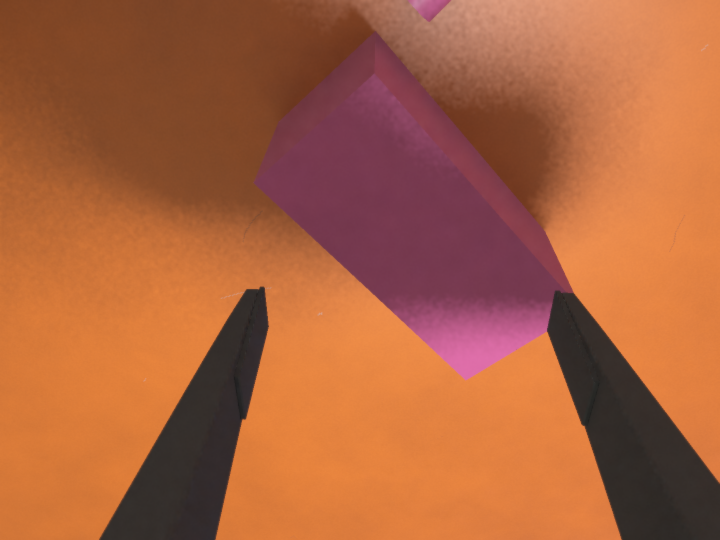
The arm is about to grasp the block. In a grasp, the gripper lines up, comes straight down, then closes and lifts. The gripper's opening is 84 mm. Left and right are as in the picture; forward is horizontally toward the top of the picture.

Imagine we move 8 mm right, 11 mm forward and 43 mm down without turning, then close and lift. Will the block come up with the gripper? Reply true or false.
true
